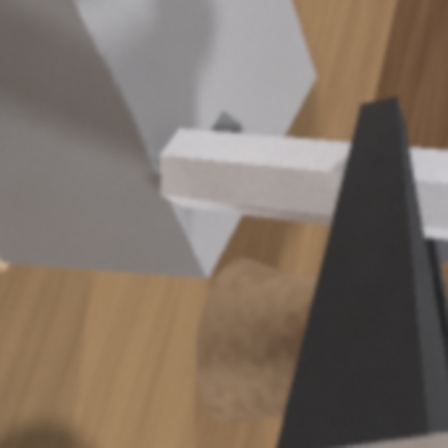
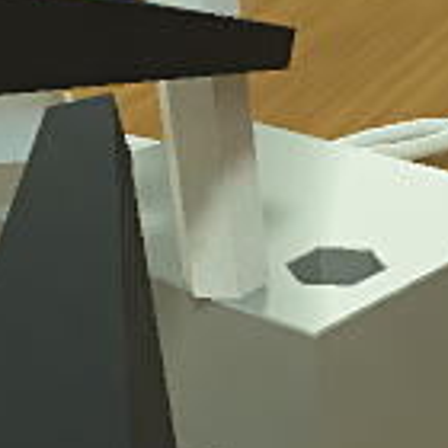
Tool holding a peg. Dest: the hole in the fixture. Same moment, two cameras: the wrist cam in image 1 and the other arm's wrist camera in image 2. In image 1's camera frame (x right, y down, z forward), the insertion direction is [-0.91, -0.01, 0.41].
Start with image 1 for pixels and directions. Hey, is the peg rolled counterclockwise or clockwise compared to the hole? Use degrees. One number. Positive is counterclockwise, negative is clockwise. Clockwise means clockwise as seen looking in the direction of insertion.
0
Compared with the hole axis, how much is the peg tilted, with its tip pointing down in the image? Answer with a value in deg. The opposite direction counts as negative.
-4
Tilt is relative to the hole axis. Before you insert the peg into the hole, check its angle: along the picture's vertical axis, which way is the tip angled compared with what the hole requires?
Up
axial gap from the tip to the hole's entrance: 1 mm
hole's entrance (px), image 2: (335, 265)
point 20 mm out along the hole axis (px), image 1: (338, 153)
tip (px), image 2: (226, 279)
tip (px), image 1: (181, 168)
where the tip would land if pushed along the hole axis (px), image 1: (177, 167)
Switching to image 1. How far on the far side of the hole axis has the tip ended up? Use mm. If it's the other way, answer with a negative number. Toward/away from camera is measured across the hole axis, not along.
-15
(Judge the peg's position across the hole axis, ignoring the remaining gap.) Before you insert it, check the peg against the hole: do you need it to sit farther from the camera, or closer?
Farther
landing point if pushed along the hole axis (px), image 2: (226, 283)
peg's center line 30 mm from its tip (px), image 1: (360, 186)
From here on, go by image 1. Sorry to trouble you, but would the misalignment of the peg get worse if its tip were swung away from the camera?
Yes
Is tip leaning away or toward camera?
away
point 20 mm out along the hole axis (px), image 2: (328, 128)
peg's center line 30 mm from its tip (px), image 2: (201, 75)
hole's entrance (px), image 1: (227, 151)
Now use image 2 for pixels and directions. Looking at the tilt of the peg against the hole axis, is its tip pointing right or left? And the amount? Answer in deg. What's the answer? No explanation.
right, 2°
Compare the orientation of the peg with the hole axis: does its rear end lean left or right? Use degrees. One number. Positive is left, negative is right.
2
